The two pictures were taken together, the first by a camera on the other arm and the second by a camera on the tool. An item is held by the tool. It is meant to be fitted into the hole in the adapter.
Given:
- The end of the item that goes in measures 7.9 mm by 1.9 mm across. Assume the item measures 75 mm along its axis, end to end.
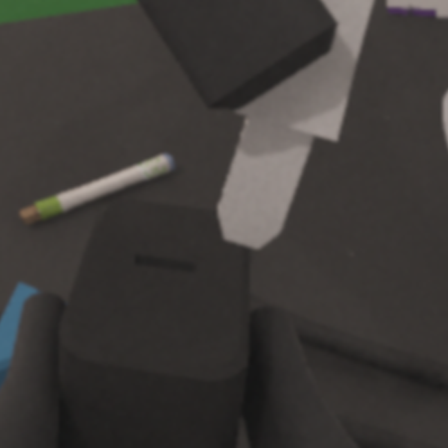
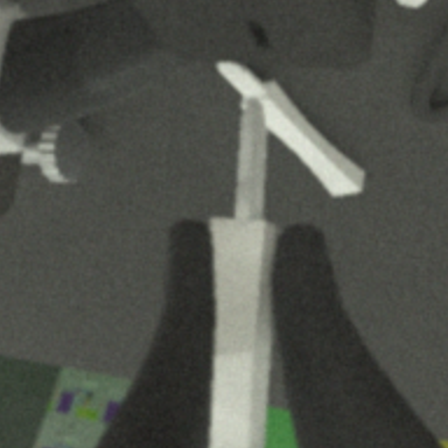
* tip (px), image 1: (241,241)
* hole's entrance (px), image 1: (164,263)
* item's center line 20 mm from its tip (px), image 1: (288,102)
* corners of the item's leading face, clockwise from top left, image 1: (224,234), (258,244), (258,249), (224,238)
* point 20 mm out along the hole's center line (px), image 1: (173,132)
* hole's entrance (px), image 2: (258,34)
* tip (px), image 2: (256,100)
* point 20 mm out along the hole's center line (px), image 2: (234,163)
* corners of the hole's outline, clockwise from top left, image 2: (244,21), (259,21), (272,47), (258,47)
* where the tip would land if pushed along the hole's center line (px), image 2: (262,63)
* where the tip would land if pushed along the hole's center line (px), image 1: (236,282)

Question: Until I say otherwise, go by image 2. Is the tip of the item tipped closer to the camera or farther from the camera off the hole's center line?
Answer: closer

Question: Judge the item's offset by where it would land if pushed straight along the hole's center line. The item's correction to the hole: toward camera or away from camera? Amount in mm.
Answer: Toward camera, 9.7 mm.

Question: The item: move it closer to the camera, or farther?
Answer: Closer

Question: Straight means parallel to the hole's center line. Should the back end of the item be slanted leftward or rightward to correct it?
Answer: It should be slanted leftward.

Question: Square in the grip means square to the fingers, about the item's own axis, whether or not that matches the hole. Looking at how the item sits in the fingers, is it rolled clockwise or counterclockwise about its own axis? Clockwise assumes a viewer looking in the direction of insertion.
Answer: counterclockwise

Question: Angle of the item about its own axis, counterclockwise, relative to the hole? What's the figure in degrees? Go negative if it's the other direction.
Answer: -1

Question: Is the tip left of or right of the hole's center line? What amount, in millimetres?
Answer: right, 1.4 mm
